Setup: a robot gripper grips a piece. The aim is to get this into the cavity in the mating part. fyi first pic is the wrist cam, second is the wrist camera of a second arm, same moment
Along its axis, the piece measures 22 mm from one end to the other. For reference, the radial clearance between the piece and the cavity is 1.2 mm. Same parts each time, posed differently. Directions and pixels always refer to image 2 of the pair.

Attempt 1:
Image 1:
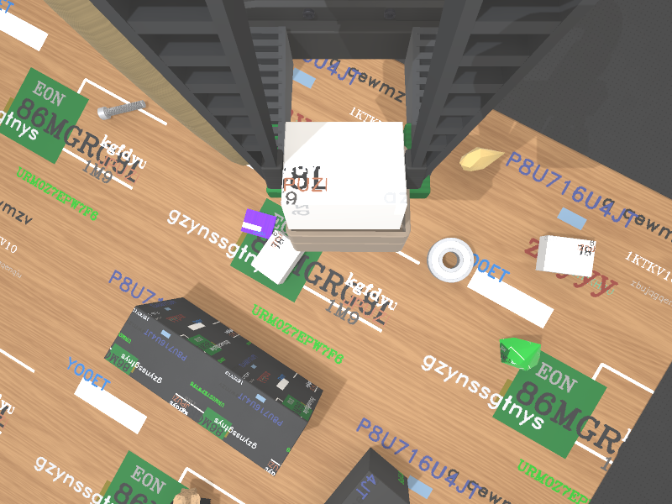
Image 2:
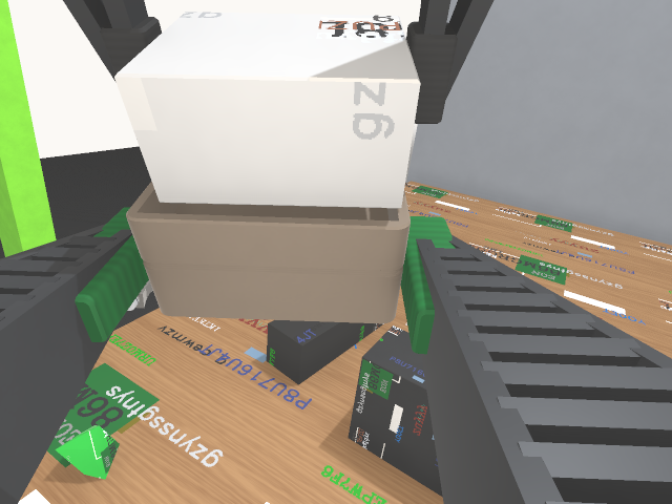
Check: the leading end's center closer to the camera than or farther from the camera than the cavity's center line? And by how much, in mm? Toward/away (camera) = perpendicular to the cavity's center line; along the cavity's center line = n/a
farther, 1.3 mm
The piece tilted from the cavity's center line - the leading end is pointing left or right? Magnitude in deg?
right, 1°
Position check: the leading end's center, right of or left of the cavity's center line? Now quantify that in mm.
right, 1.9 mm
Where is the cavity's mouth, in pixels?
(281, 168)
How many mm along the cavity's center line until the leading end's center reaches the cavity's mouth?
1.7 mm

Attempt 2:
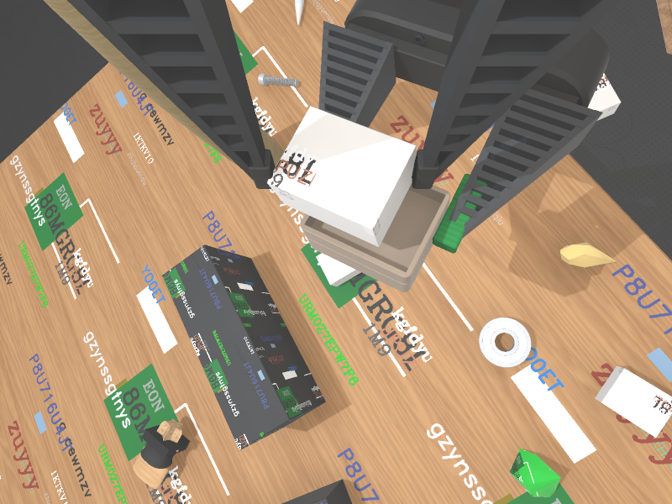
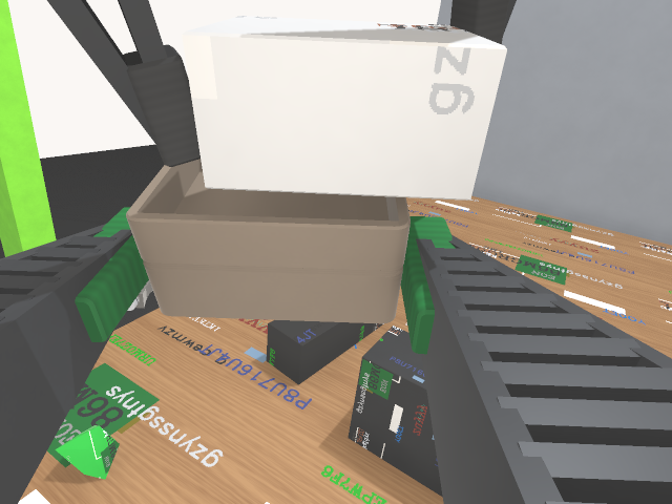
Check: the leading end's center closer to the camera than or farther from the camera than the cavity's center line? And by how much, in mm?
closer, 3.4 mm
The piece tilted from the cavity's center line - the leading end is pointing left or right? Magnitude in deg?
left, 1°
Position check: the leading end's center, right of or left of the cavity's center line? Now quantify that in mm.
right, 11.5 mm
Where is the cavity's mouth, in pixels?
(281, 168)
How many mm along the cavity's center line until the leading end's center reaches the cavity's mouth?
3.7 mm

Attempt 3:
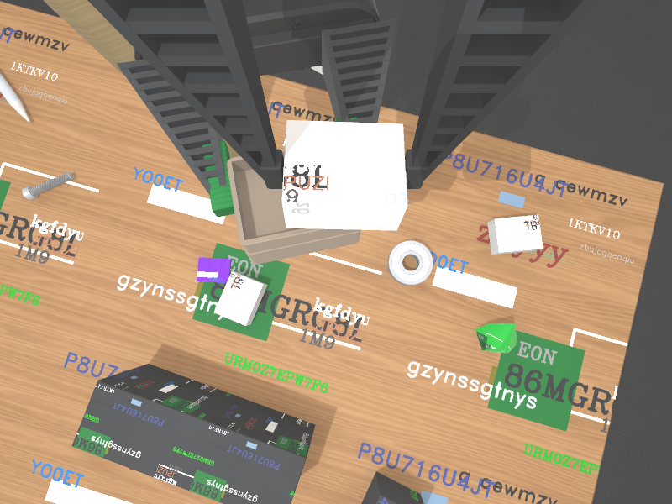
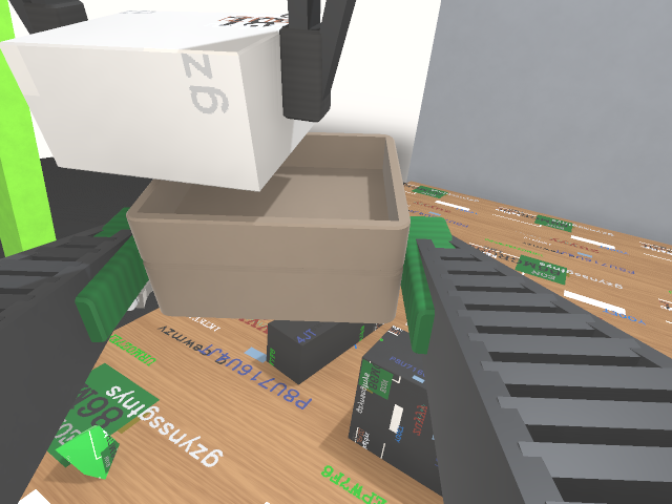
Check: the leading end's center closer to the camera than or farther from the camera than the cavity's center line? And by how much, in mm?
farther, 11.1 mm
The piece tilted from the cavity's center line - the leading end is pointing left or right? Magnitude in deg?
right, 2°
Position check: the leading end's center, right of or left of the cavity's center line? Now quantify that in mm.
left, 15.8 mm
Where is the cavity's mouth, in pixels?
(281, 168)
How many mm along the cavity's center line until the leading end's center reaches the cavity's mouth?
2.0 mm

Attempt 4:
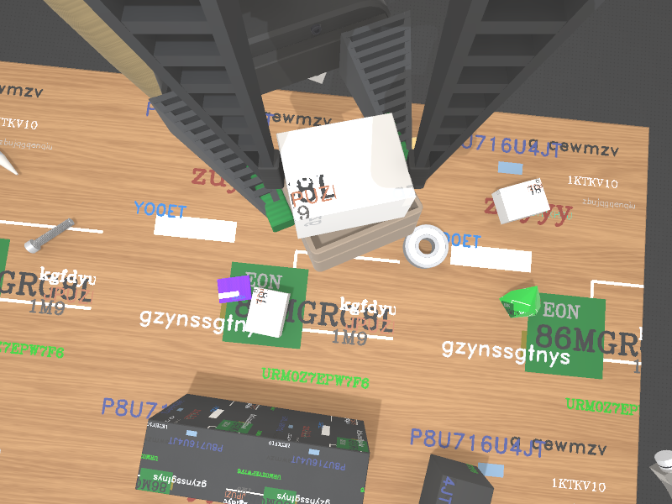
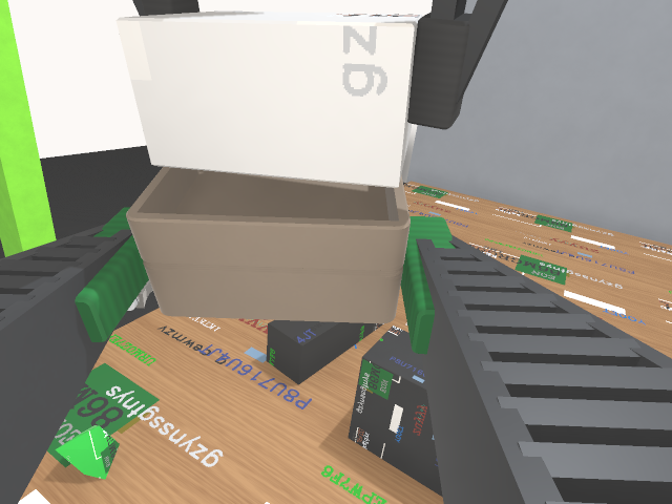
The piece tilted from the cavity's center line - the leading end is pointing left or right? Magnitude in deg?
0°
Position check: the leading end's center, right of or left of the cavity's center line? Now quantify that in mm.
right, 3.4 mm
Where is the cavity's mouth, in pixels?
(281, 168)
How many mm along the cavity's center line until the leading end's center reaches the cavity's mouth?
4.8 mm

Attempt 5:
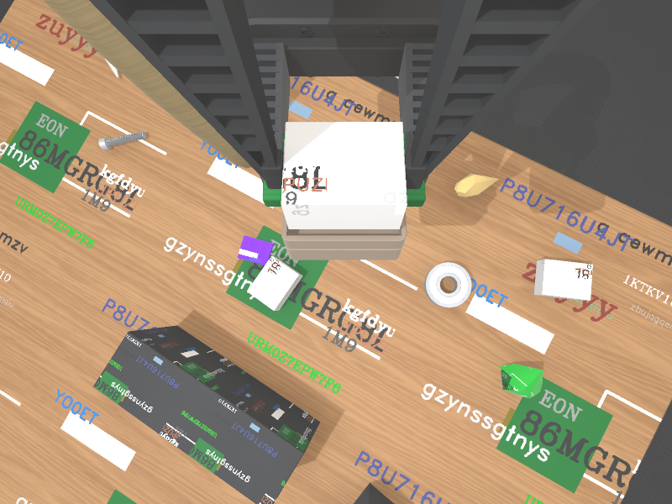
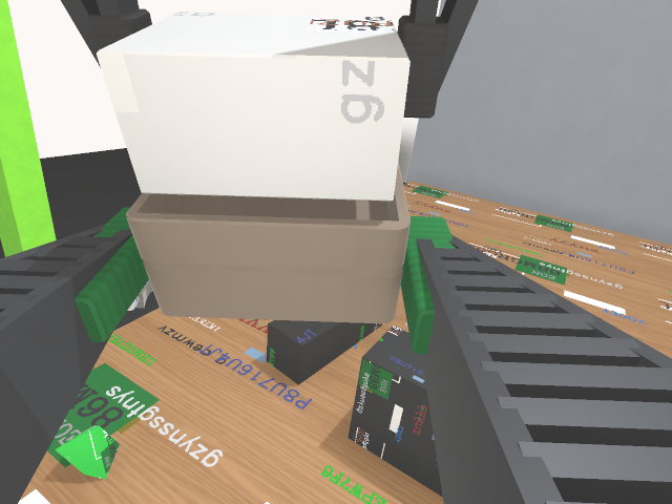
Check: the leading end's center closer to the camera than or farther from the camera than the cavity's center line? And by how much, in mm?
0.0 mm
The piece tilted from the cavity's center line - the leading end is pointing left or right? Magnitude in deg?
0°
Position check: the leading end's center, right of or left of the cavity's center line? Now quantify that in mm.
0.0 mm
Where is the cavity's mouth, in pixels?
(281, 168)
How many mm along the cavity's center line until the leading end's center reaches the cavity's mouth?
2.9 mm
